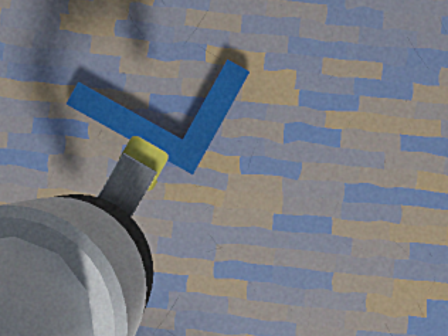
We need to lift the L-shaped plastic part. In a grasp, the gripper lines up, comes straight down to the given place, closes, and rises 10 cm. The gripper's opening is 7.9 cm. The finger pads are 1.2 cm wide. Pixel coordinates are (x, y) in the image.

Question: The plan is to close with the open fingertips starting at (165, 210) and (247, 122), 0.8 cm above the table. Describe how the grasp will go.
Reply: A finger catches its edge, and pushes it aside.
